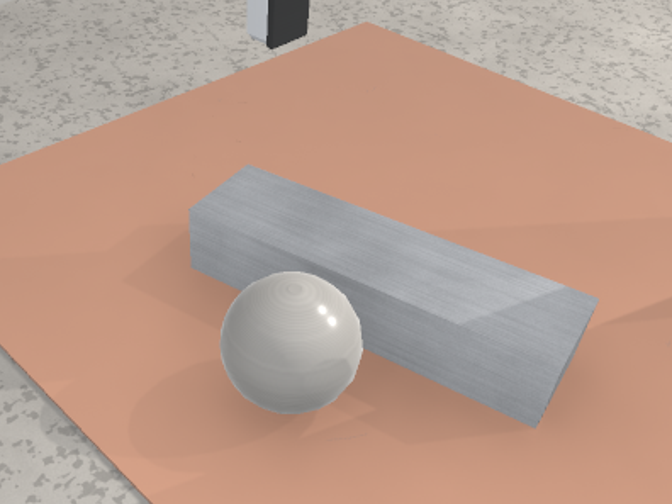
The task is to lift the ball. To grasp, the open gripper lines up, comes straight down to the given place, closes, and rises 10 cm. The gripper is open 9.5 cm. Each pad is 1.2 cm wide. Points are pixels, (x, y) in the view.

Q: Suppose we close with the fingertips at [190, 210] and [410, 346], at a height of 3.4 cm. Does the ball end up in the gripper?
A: No.
